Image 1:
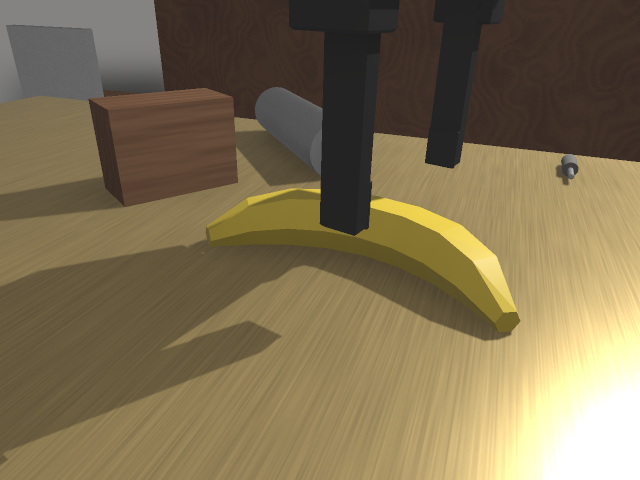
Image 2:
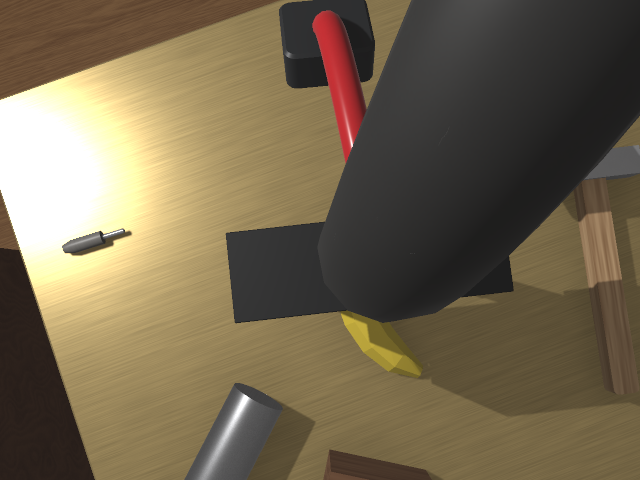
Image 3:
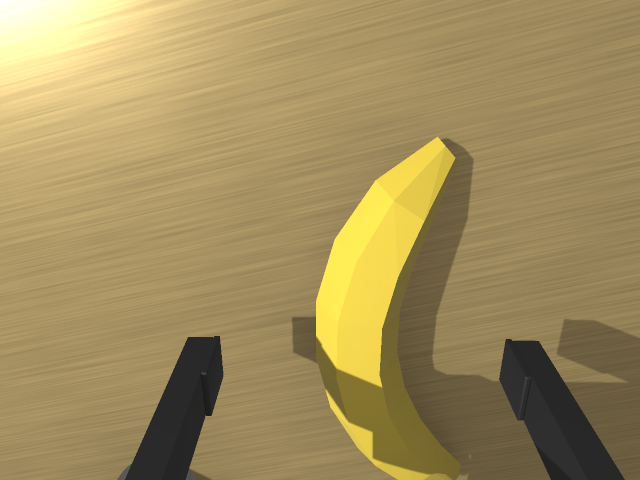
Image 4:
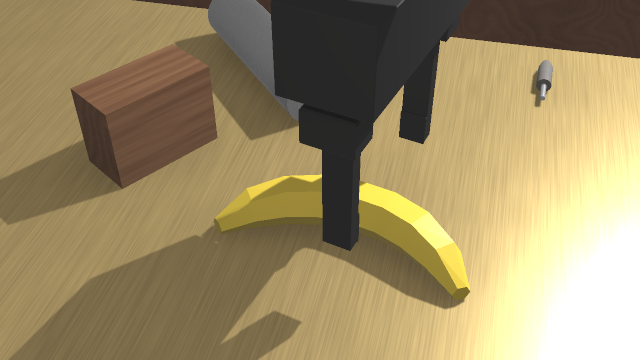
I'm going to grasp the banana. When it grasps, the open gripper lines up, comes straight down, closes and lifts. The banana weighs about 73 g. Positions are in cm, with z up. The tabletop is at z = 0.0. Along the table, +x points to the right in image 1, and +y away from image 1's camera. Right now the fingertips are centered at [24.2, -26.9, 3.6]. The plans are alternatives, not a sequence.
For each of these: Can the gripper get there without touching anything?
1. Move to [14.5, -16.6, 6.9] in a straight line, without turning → Yes
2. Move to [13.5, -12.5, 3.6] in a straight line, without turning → No
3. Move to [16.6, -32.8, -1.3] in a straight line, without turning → No
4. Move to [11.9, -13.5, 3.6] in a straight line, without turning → No
